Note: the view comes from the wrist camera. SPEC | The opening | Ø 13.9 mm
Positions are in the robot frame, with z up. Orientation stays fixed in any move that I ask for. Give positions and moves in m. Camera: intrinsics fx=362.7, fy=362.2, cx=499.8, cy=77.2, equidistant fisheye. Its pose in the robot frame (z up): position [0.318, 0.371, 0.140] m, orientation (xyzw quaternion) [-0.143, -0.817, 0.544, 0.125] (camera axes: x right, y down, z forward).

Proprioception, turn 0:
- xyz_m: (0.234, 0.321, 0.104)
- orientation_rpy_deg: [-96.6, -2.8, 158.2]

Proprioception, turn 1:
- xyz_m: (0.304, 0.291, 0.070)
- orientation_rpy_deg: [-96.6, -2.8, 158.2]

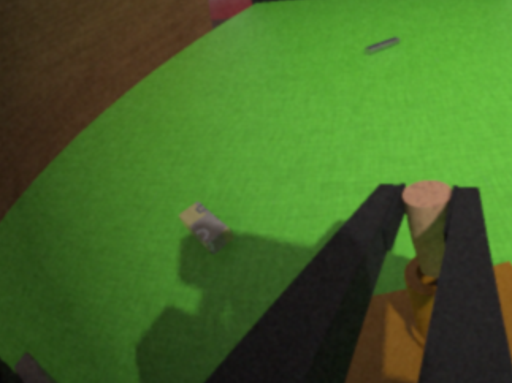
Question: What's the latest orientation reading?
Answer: [-96.6, -2.8, 158.2]

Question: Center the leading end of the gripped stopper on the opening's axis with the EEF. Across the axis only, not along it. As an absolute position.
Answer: (0.304, 0.291, 0.070)

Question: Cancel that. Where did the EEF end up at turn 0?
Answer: (0.234, 0.321, 0.104)
